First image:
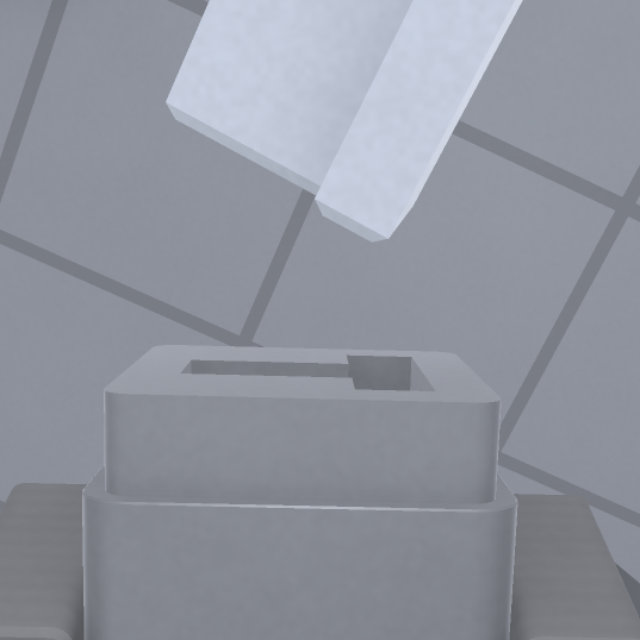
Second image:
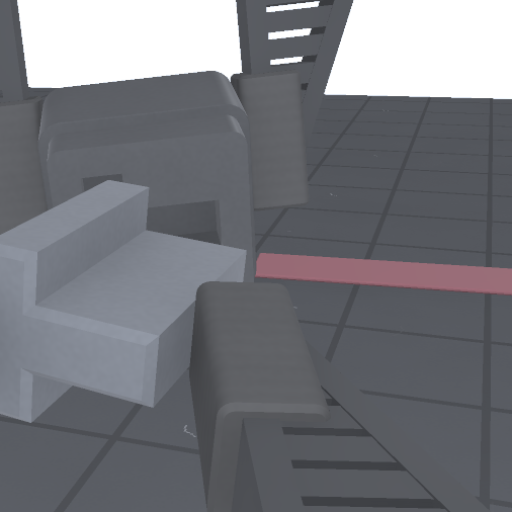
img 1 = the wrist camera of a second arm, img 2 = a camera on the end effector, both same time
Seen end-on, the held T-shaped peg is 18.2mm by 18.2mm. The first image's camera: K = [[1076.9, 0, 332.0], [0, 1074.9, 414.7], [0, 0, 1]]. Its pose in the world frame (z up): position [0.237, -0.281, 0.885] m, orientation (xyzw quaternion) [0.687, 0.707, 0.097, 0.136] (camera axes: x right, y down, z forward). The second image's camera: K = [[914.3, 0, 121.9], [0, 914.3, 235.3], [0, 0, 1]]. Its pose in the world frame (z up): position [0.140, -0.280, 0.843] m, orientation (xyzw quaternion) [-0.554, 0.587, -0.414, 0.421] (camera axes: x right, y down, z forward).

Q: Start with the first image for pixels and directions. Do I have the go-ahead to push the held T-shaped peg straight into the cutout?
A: No. Tilt the held T-shaped peg's back end 24.8° left and 12.3° farther from the camera, pivoting on its tip. Turn it 8.4° counterclockwise, as seen from its back end. Move the held T-shaped peg 0.002 m right and 0.003 m farther from the camera. Then guide it straight in.
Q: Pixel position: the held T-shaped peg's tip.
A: [286, 171]
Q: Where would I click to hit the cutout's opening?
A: [304, 369]
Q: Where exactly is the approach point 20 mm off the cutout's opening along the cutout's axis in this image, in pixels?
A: [310, 104]
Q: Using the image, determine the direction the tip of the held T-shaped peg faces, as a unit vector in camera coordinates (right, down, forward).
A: [-0.45, 0.83, 0.34]
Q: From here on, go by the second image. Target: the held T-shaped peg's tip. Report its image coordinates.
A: [174, 262]
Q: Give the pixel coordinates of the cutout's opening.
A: [154, 232]
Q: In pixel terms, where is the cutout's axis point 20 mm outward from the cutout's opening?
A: [165, 305]
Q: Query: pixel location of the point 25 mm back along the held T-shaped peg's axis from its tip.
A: [83, 336]
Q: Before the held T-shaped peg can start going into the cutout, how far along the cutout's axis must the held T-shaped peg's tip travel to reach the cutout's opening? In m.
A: 0.015 m
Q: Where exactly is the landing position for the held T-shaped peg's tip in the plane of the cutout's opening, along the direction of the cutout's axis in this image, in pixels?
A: [164, 211]
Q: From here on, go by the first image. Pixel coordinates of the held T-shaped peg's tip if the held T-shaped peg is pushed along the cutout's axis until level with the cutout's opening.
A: [282, 374]
